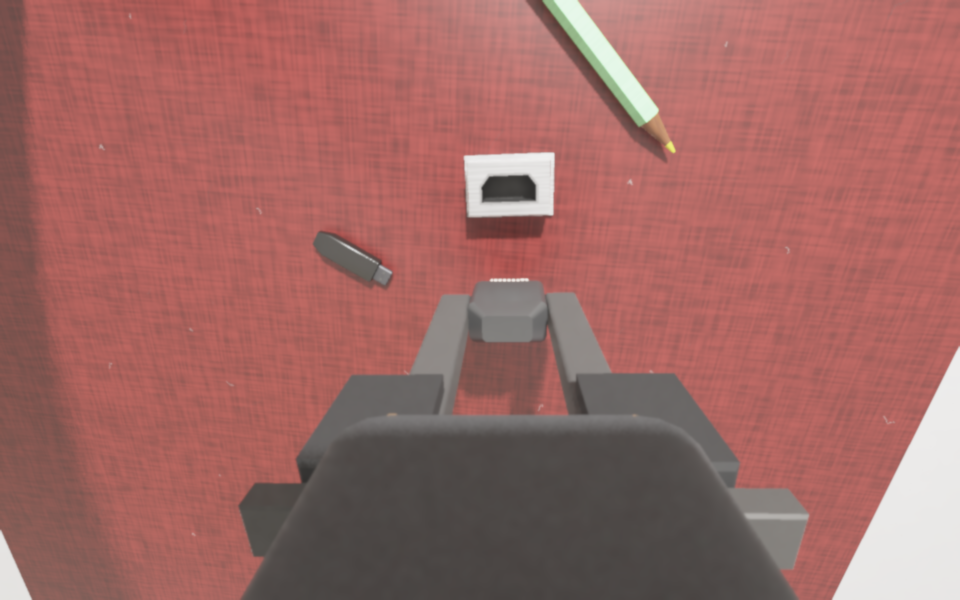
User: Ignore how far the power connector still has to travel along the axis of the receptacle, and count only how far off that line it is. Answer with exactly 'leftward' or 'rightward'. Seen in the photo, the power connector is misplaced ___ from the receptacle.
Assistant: rightward
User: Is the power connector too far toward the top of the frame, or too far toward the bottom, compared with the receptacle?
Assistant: Too far toward the bottom
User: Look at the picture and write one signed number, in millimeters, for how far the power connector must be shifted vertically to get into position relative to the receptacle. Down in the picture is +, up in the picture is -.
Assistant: -42.2 mm
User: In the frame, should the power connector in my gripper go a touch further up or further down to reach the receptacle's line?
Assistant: up
